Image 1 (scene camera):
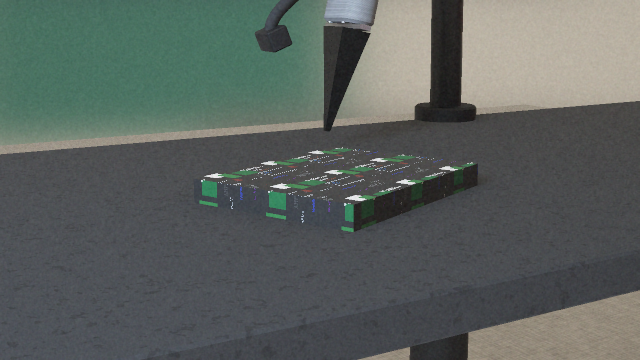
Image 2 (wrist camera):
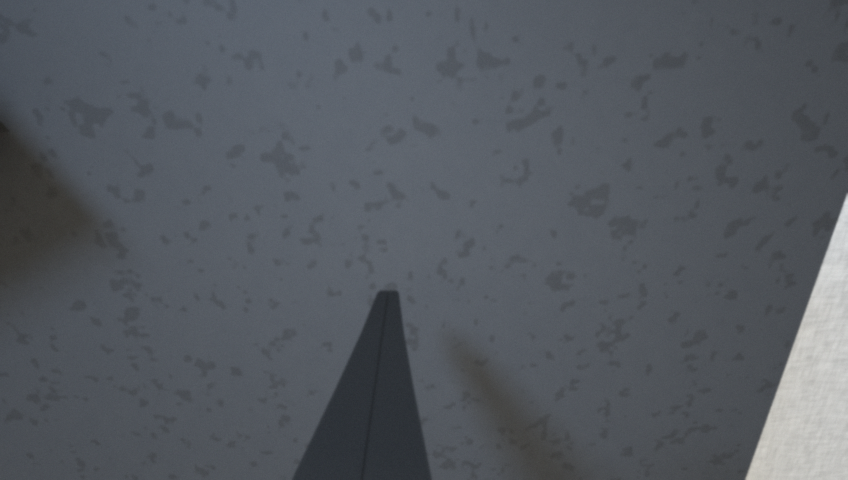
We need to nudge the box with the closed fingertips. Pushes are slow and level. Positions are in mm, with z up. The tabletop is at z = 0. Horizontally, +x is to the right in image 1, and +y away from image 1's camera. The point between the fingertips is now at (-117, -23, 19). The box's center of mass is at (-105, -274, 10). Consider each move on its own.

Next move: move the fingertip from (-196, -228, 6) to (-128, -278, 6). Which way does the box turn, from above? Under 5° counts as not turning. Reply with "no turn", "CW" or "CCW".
CCW

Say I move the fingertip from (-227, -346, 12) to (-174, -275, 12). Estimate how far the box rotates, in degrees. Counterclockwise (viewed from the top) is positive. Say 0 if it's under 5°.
-16

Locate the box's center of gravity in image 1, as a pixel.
(342, 182)

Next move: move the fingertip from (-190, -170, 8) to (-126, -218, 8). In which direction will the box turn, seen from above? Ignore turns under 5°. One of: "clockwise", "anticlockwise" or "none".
clockwise

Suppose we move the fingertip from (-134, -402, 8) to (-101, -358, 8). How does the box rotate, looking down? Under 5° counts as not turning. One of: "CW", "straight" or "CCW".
CCW

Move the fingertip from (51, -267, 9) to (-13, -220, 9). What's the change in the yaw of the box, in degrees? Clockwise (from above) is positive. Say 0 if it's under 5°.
-14
